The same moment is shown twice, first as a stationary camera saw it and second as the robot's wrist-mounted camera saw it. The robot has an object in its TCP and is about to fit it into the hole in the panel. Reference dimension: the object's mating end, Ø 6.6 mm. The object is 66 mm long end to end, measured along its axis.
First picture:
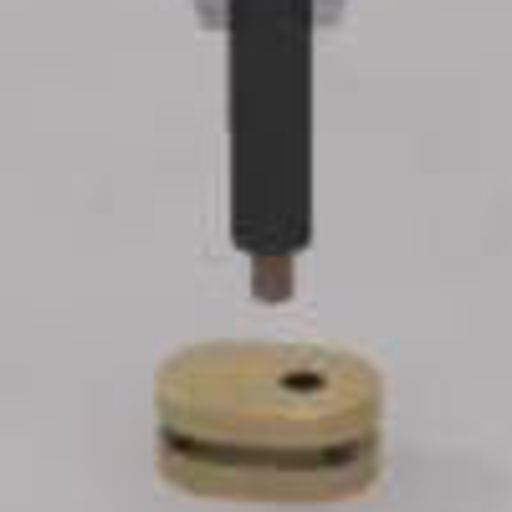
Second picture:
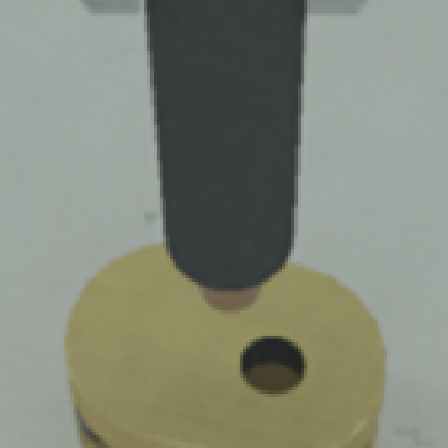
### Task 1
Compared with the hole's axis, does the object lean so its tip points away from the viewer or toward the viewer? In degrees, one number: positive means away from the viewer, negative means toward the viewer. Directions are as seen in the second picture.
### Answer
4
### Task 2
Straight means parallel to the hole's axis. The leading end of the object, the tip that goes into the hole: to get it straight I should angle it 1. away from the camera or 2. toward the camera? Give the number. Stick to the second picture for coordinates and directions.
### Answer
2
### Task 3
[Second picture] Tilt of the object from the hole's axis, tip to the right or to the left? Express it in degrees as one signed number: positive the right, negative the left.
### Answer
1
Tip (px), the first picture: [272, 294]
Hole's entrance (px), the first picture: [302, 381]
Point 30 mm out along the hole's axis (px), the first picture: [302, 210]
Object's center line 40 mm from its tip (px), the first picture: [269, 65]
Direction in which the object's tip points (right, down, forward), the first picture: [0.00, 0.85, 0.52]
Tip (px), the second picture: [230, 285]
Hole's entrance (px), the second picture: [272, 364]
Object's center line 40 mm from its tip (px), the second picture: [226, 38]
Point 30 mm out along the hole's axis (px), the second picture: [280, 201]
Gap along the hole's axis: 15.6 mm
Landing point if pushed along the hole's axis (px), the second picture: [230, 364]
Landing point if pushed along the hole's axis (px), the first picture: [273, 382]
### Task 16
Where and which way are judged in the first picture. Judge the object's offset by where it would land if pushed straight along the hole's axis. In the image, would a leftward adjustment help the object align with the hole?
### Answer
No
